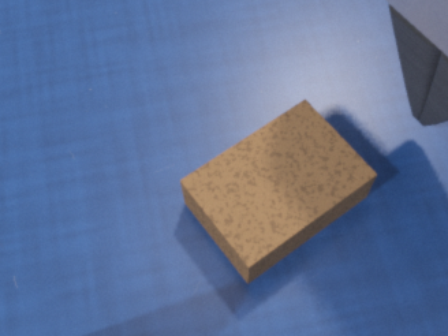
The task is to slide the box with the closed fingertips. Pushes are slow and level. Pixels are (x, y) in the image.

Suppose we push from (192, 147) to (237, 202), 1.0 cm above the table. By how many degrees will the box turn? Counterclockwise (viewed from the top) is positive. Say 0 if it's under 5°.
29
